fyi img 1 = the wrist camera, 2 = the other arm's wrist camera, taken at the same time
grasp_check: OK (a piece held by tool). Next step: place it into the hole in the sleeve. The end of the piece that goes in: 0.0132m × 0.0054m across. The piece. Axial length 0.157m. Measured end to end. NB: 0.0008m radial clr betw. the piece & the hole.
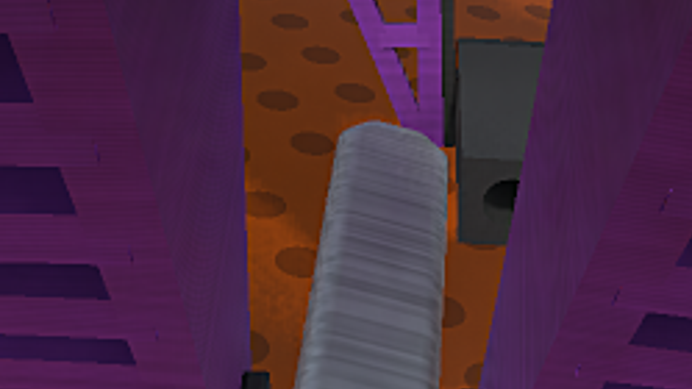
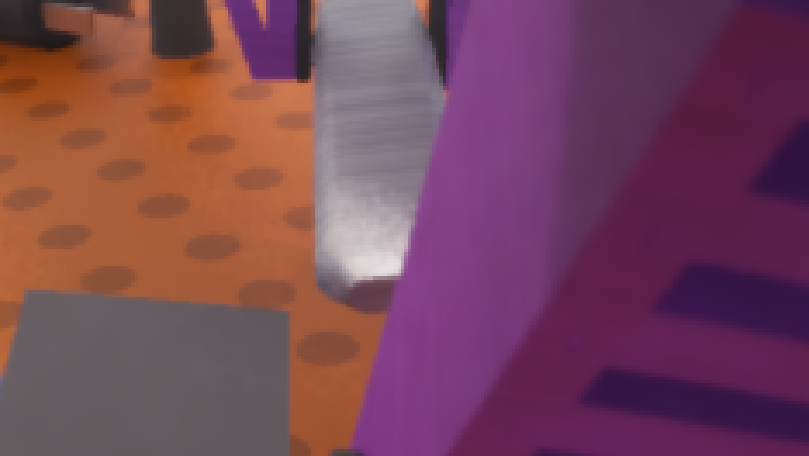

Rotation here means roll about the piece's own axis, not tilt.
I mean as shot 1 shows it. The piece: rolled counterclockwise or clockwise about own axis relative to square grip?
Clockwise
